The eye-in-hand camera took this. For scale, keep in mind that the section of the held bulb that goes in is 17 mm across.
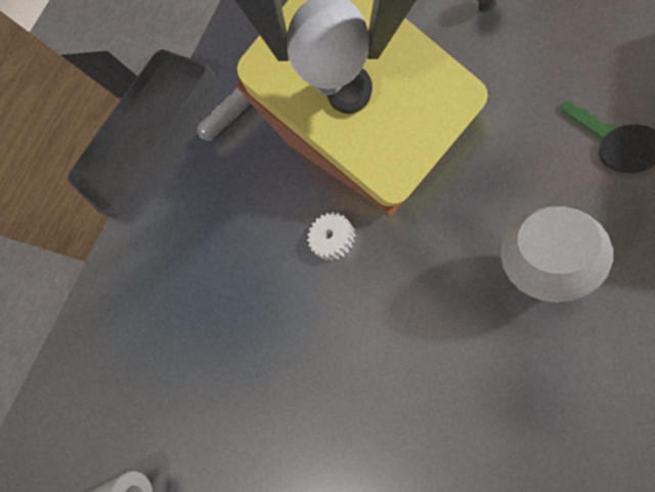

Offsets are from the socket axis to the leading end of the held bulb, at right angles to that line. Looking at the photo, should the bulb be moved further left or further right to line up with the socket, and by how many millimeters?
Further right, 12.2 mm

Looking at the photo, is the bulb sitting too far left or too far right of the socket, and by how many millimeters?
Too far left, 12.2 mm
